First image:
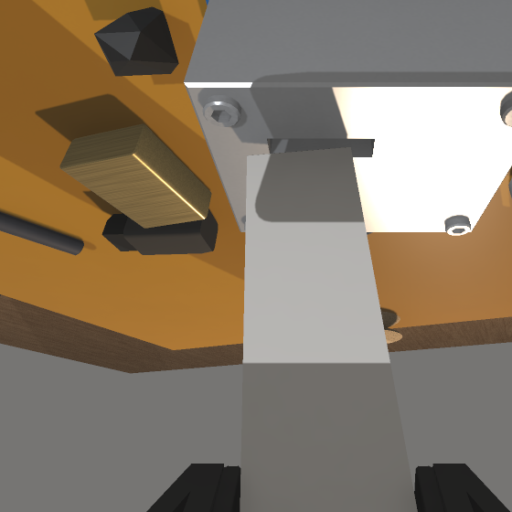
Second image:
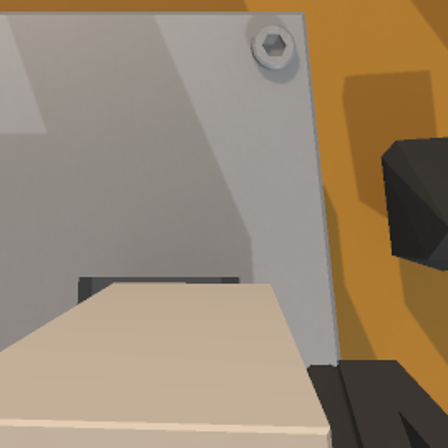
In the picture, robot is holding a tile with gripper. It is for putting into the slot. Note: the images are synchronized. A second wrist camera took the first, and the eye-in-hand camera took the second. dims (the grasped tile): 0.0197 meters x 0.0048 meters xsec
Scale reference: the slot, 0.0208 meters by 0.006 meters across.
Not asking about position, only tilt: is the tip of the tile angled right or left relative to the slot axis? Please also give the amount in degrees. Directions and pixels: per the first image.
left, 6°
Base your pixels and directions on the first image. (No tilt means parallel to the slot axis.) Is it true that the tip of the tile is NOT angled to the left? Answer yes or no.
no
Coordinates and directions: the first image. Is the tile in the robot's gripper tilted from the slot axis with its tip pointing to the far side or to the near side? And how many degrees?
far side, 1°
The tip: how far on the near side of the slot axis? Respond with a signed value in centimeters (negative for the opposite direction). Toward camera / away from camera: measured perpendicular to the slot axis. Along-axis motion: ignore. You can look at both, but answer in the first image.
0.0
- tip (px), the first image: (299, 158)
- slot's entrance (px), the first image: (321, 148)
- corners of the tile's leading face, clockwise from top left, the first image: (247, 154), (350, 146), (349, 161), (250, 170)
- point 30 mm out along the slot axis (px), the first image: (319, 301)
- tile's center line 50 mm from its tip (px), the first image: (326, 487)
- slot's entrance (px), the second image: (159, 305)
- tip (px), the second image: (192, 306)
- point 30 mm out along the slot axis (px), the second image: (163, 336)
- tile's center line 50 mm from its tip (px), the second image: (150, 395)
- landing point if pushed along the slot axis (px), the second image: (191, 304)
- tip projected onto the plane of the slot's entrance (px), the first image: (300, 148)
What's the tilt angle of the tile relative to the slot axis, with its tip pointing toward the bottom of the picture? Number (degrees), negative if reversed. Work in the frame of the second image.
-1
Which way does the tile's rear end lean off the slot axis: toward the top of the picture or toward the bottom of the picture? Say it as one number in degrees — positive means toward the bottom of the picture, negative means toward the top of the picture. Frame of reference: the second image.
1
